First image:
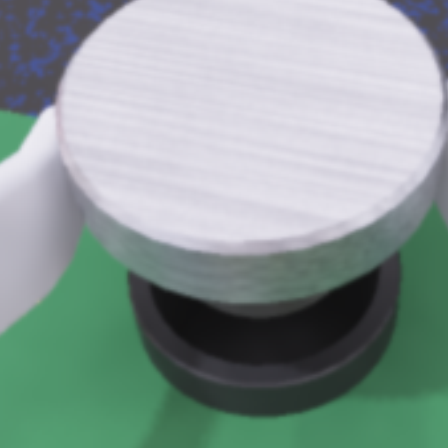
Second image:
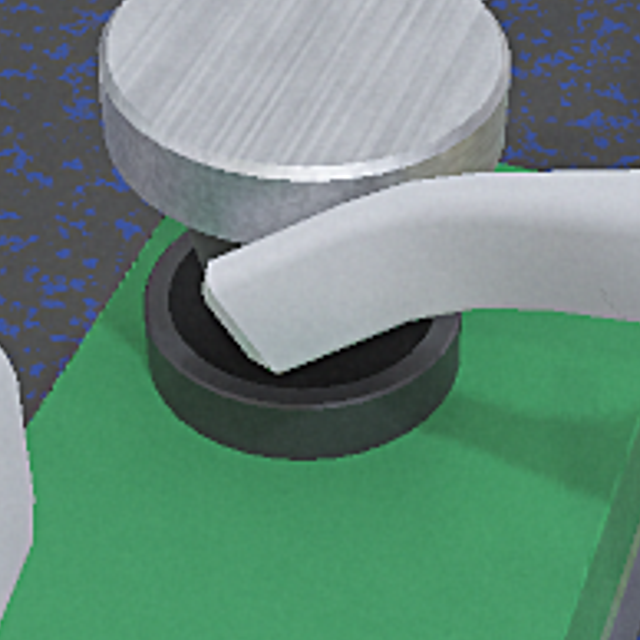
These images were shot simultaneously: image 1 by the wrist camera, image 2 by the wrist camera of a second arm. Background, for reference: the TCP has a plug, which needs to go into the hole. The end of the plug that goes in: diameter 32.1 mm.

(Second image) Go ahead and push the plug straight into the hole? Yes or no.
Yes. It's lined up and straight, so slide it straight in.
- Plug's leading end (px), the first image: x=261, y=240
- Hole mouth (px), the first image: x=263, y=264
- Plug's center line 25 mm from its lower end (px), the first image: x=253, y=117
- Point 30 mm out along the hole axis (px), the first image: x=252, y=118
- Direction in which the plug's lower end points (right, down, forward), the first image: [0.03, 0.63, 0.78]
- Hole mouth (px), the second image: x=303, y=295
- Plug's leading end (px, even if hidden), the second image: x=305, y=257
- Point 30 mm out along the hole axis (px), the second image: x=299, y=89
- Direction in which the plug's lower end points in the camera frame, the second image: [-0.05, 0.69, 0.73]
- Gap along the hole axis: 5.9 mm
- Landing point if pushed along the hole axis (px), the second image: x=306, y=295
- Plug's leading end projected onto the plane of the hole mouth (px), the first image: x=263, y=265
